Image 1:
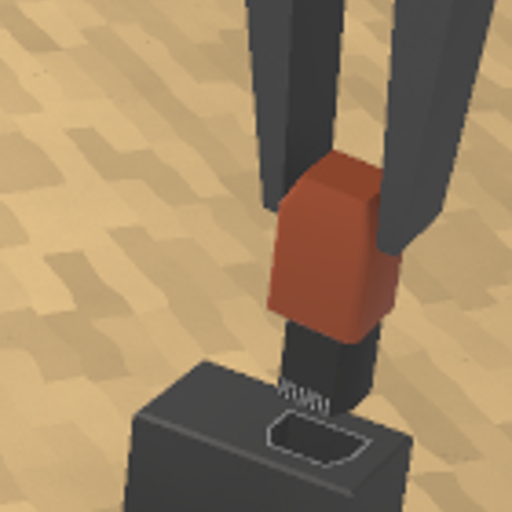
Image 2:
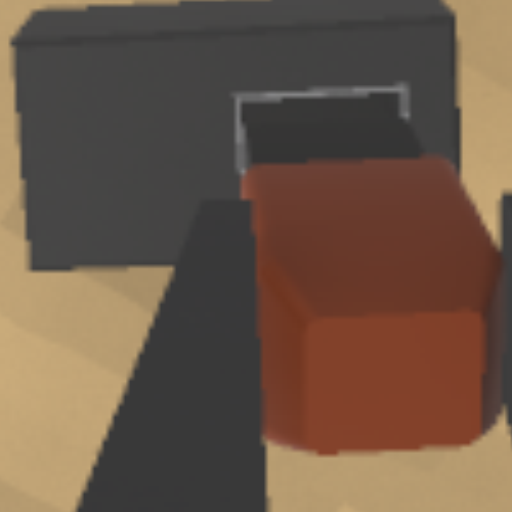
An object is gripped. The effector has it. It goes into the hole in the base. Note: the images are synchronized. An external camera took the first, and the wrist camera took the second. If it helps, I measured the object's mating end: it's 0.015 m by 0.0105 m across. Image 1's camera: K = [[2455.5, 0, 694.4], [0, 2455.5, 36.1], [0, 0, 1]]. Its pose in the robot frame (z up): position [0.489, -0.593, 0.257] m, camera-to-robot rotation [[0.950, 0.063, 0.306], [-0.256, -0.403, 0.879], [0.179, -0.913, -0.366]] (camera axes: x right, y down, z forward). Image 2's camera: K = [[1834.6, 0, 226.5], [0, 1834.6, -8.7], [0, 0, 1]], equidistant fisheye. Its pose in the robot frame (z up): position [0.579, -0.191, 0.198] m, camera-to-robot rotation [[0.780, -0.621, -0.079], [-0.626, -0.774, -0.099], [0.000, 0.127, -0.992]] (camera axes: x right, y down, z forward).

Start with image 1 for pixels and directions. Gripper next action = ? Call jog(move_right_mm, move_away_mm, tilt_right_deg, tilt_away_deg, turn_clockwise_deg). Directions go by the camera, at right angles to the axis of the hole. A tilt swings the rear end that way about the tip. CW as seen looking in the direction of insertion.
jog(0.3, -0.1, 0, 7, -2)

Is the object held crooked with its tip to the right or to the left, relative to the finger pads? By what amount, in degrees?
3 degrees left

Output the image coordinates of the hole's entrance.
x=313, y=440

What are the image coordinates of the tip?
x=318, y=392

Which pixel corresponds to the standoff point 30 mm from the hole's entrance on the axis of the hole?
x=334, y=290

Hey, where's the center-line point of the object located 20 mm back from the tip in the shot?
x=332, y=298

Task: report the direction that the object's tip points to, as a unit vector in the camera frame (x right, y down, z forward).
[-0.19, 0.86, 0.47]

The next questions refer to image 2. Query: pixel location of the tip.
x=325, y=175

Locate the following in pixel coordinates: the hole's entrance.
x=323, y=152

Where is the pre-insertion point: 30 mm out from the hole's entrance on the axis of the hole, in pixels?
x=342, y=230

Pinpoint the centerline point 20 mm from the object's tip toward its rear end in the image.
x=351, y=253

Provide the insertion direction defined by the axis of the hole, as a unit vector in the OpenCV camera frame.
[0.00, -0.13, 0.99]

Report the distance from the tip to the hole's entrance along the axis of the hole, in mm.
9.7

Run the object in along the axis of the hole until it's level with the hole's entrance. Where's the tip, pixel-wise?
x=320, y=152

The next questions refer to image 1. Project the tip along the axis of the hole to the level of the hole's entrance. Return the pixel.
x=311, y=439
